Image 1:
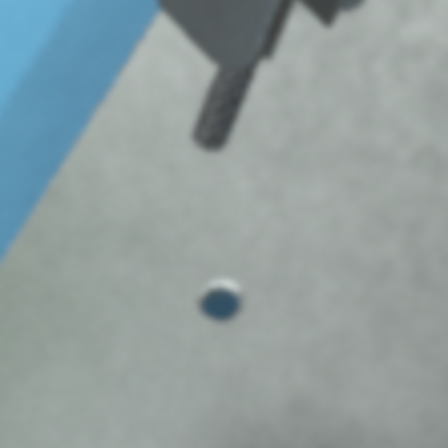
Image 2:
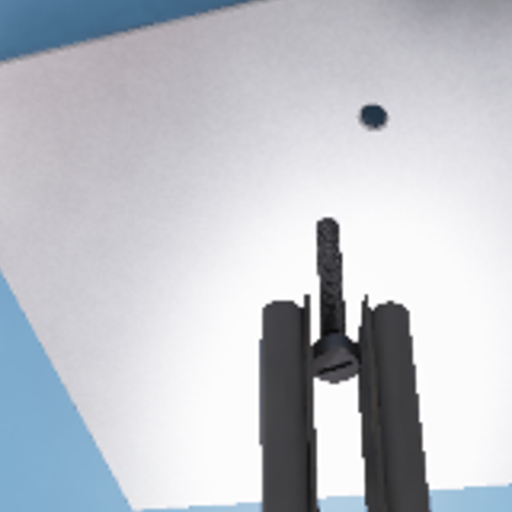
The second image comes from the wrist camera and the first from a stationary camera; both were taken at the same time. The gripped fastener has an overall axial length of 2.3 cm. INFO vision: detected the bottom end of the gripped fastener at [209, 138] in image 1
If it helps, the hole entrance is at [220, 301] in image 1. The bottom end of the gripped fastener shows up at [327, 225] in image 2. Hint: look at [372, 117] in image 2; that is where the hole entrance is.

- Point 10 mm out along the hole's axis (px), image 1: [219, 240]
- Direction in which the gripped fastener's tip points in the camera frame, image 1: [-0.26, 0.62, 0.74]
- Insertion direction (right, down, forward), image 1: [-0.01, 0.56, 0.83]
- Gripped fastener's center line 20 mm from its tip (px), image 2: [334, 348]
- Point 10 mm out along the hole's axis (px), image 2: [358, 157]
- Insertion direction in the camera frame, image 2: [0.25, -0.66, 0.71]
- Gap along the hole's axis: 25.8 mm
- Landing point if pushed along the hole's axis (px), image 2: [368, 115]
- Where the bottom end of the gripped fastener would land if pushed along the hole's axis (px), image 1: [213, 302]
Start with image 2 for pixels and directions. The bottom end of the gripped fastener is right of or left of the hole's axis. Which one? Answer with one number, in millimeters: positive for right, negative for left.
-0.6
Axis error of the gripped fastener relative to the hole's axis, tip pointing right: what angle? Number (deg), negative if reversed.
-15.4
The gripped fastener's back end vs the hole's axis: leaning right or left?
Right
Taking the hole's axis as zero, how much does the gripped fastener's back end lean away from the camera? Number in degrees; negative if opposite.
+2.2
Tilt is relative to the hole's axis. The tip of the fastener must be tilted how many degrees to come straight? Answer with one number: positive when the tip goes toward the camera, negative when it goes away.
-2.2°
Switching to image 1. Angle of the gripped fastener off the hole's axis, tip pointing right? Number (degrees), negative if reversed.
-14.7
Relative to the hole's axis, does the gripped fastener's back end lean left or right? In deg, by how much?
Right, 14.7 degrees
